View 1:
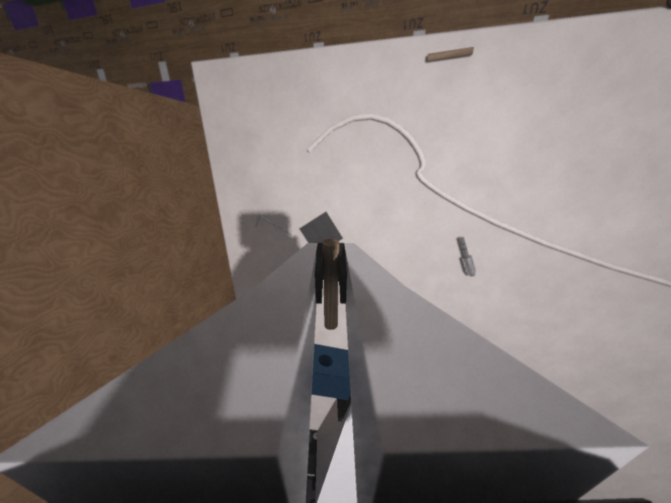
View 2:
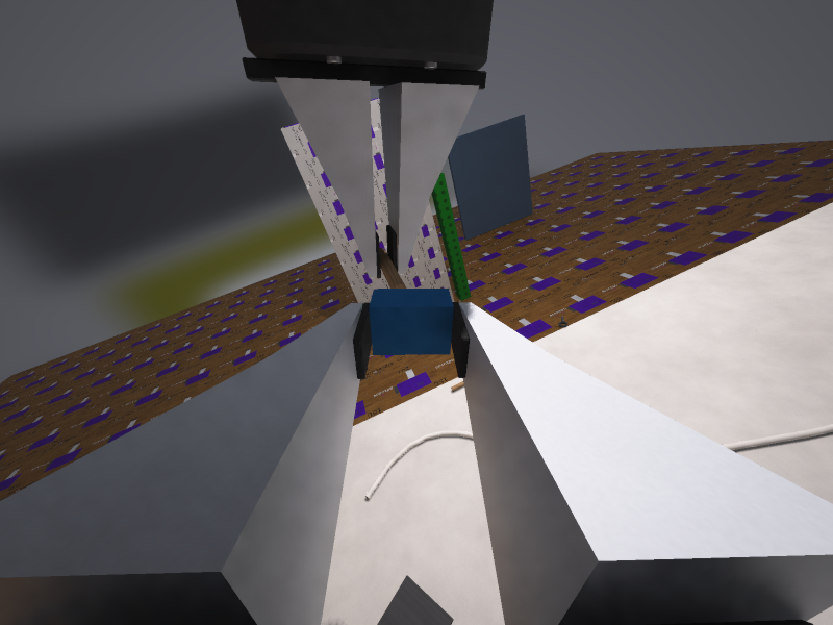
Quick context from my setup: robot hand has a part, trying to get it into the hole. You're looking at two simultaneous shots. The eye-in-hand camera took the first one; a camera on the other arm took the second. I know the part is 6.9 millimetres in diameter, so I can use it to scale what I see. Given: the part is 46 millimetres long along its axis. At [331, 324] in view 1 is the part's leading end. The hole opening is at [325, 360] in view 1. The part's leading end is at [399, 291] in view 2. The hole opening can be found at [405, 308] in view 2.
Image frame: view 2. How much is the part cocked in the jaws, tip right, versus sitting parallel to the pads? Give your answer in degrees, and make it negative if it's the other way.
0

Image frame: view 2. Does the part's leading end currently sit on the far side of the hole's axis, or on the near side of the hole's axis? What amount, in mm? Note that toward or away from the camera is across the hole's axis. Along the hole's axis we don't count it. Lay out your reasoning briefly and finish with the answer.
View 2: tip at [399, 291], hole at [405, 308]
View 1: tip at [331, 324], hole at [325, 360]
Let g be the gap along the axis, d the offset away from view 2's camera, and s the offset to the right in view 2
s ≈ -2.9 mm
In view 2 it looks 8.2 mm out along the axis: 0.46 g - 0.89 d - 0.02 s = 8.2
In view 1 it looks 16.2 mm out along the axis: 0.7 g + 0.67 d + 0.24 s = 16.2
Solving: g = 22.0 mm, d = 2.2 mm
=> Far side, 2.2 mm

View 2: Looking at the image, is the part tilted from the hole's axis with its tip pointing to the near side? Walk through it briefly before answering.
Tip at [399, 291]
30 mm back along its center line: [386, 264]
If it were straight, that would be at [401, 268]
The difference has a component of 3.7 px to the near side
At about 1.75 px/mm, that's 3.7 / 1.75 = 2.1 mm
Its back end leans asin(2.1 / 30) = 4° that way, so its tip points to the far side
=> No

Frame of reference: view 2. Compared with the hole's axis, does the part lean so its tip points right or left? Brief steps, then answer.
Tip at [399, 291]
30 mm back along its center line: [386, 264]
If it were straight, that would be at [401, 268]
The difference has a component of 15.2 px left
At about 1.84 px/mm, that's 15.2 / 1.84 = 8.3 mm
Its back end leans asin(8.3 / 30) = 16° that way, so its tip points right
=> Right

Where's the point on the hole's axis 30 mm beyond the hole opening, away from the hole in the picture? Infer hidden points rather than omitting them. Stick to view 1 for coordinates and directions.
[341, 315]

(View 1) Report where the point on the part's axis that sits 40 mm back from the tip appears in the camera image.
[330, 255]

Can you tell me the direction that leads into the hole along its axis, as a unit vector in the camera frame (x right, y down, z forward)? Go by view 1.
[-0.28, 0.88, 0.39]

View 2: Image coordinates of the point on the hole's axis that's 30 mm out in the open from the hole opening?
[406, 280]

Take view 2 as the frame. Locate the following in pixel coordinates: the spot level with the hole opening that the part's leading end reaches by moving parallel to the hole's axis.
[398, 313]

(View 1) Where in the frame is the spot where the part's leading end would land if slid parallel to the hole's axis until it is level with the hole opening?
[320, 356]
